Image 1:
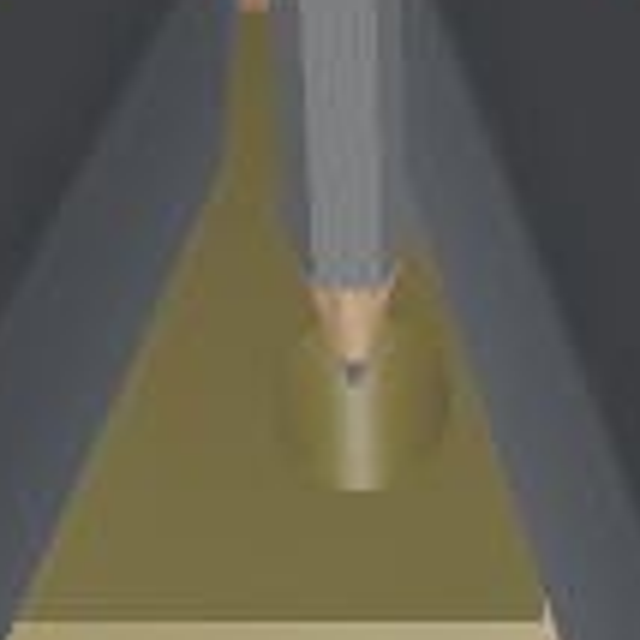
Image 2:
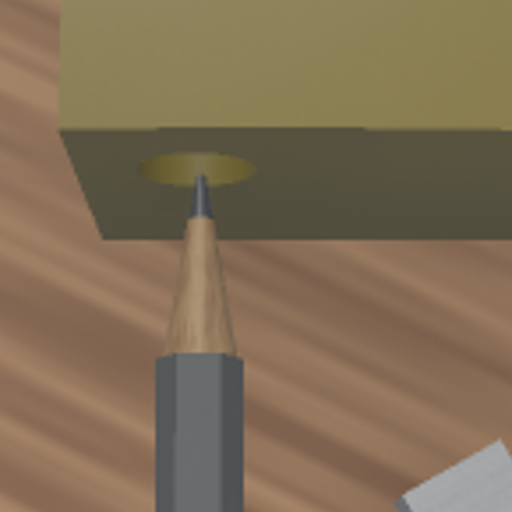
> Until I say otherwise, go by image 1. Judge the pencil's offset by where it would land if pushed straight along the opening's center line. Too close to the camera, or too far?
Too far.
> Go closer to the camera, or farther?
Closer.
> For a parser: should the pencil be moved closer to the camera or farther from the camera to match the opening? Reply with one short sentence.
It should be moved closer to the camera.
